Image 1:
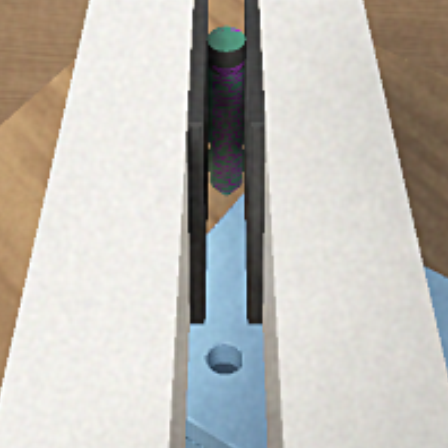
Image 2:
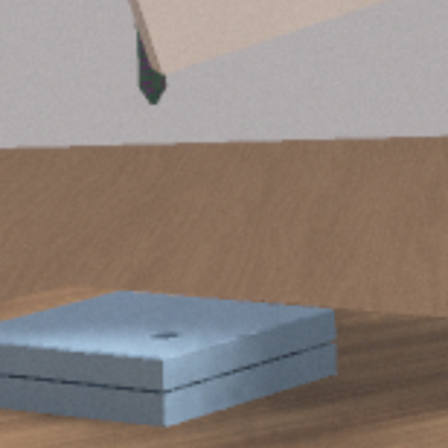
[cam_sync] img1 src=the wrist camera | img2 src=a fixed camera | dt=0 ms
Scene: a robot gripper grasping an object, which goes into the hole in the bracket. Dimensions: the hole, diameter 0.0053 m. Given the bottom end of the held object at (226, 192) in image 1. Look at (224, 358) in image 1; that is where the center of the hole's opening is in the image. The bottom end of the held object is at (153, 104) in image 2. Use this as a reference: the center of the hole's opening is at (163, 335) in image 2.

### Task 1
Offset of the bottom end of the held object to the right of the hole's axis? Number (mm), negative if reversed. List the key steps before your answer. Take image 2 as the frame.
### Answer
Lower end at (153, 104), hole at (163, 335)
Gap along the axis ≈ 36.8 mm
Pushed straight in, it lands at (162, 335)
Its miss has a component of 0.8 px to the left
Scale that way ≈ 6.35 px/mm
Offset = 0.8 / 6.35 = 0.1 mm
So: -0.1
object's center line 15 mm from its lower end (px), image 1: (226, 109)
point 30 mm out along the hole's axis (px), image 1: (226, 227)
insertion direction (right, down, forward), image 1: [-0.01, 0.72, 0.69]
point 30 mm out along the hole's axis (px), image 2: (156, 147)
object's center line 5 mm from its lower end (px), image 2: (152, 72)
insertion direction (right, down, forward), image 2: [0.05, 0.99, 0.16]
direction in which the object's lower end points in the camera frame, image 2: [0.06, 0.98, 0.16]
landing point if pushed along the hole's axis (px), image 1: (223, 357)
